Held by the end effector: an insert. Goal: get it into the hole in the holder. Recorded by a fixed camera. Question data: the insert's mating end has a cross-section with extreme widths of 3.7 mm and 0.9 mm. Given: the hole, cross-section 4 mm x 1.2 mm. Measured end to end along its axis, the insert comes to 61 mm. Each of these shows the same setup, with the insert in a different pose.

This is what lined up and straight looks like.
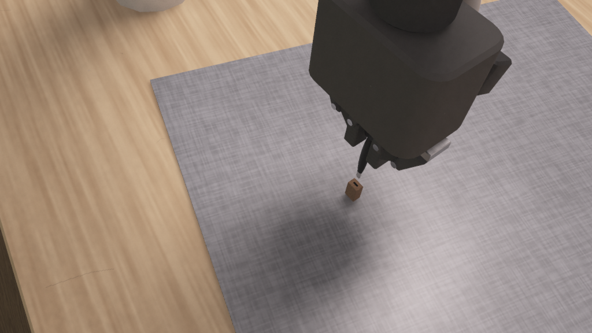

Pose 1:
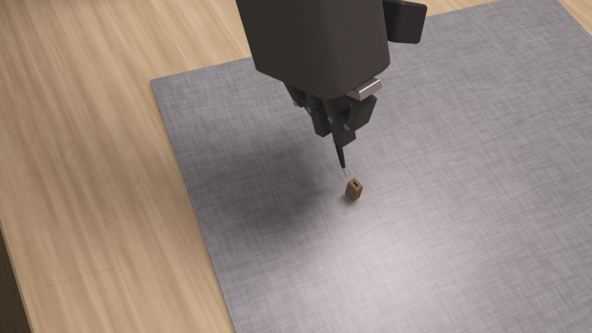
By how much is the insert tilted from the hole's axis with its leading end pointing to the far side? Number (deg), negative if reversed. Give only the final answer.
-15

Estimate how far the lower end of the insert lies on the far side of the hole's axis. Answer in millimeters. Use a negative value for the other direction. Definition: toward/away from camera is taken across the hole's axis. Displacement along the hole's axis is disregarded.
3.4

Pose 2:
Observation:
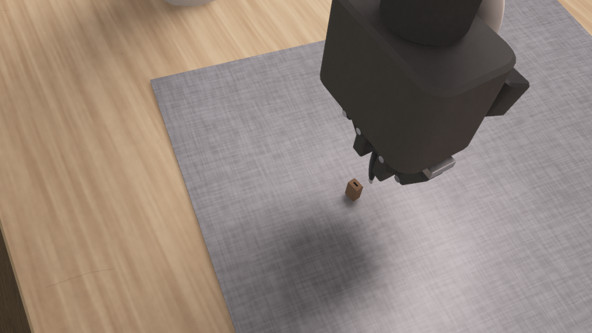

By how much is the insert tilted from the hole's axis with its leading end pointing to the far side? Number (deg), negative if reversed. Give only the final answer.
8

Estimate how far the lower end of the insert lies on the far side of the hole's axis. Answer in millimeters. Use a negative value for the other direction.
-2.5
